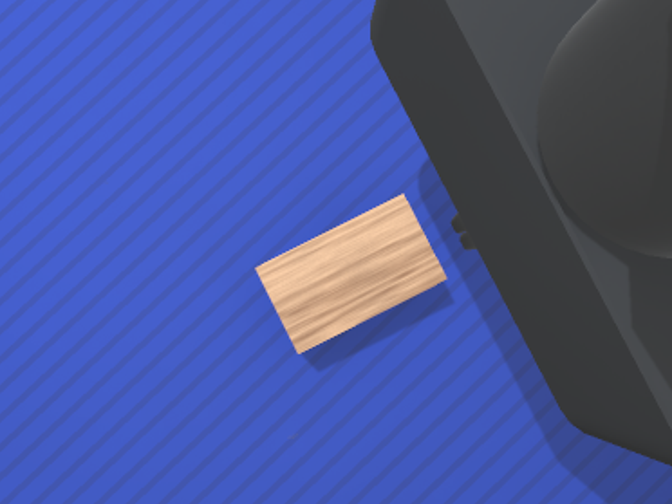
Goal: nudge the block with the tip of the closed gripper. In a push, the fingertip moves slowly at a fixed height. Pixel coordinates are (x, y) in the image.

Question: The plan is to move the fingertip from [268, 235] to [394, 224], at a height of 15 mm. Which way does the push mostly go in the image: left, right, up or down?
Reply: right

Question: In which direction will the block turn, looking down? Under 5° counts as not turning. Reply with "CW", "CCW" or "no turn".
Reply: CW
